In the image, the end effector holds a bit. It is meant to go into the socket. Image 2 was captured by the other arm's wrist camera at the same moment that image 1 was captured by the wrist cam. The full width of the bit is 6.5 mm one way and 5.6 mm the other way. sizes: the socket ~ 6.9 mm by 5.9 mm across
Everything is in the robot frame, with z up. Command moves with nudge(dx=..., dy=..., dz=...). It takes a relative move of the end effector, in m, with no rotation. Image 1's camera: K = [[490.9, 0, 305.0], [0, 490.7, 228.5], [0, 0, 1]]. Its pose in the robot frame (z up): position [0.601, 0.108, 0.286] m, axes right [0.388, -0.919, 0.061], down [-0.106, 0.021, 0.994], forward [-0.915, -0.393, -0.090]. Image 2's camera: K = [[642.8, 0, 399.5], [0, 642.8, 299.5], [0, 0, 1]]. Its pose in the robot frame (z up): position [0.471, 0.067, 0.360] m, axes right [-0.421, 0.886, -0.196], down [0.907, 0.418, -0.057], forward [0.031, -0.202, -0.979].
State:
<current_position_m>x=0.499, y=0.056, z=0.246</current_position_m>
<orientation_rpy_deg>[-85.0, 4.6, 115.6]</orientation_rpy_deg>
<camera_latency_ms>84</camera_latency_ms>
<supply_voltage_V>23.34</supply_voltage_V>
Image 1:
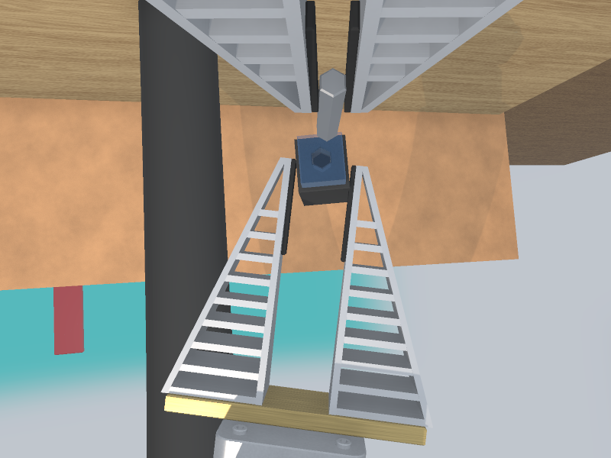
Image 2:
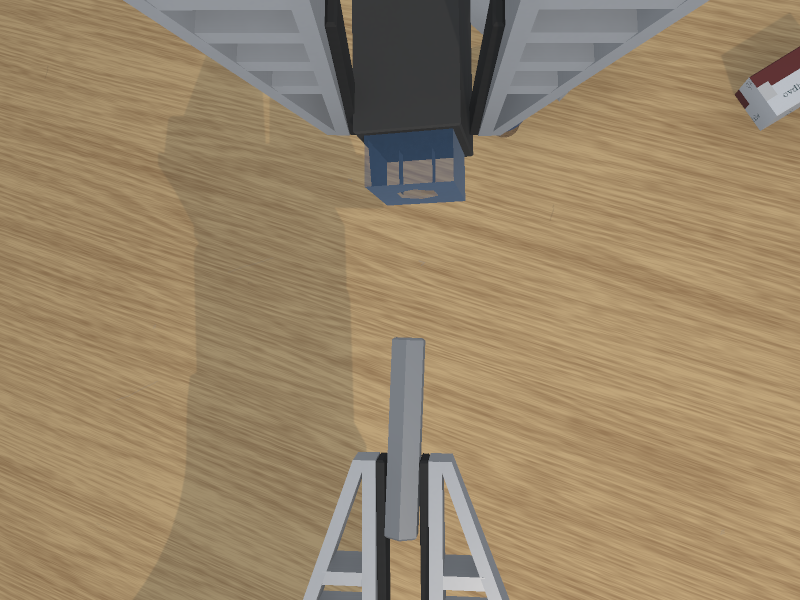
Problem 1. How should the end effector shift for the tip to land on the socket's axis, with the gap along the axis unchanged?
nudge(dx=-0.001, dy=0.002, dz=0.001)
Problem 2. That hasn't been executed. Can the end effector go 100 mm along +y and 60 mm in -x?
nudge(dx=-0.060, dy=0.100, dz=0.000)
